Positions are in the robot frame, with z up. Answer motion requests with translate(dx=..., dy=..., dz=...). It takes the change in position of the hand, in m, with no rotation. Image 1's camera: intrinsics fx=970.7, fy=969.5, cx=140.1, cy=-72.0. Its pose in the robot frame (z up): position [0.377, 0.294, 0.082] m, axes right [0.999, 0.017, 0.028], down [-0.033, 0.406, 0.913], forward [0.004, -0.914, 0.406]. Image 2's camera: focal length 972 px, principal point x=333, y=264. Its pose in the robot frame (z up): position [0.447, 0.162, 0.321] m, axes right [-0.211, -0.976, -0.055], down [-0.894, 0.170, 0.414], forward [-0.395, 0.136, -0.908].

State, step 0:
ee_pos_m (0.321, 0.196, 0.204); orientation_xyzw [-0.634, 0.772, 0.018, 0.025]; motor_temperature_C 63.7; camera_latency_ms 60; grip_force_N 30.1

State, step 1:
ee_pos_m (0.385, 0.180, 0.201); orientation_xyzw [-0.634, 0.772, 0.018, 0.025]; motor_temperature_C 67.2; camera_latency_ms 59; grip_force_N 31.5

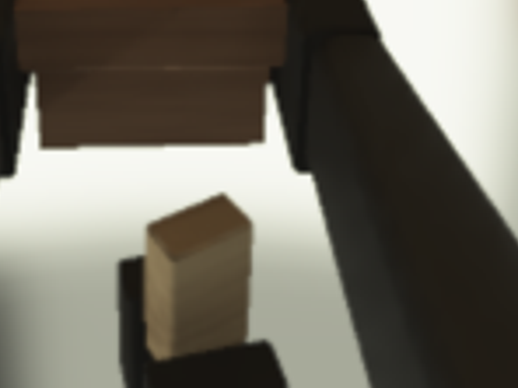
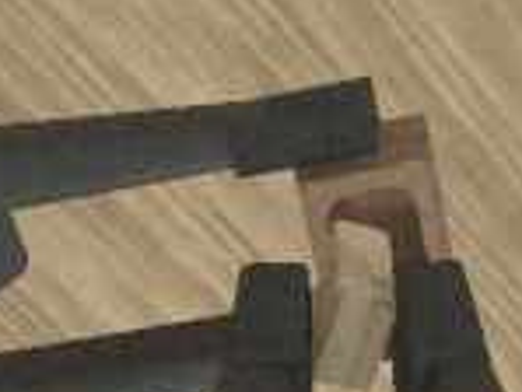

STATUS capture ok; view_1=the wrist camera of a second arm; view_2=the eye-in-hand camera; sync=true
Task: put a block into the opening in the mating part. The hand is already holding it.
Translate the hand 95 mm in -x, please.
translate(dx=-0.095, dy=0.000, dz=0.000)

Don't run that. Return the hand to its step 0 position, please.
translate(dx=-0.064, dy=0.016, dz=0.003)
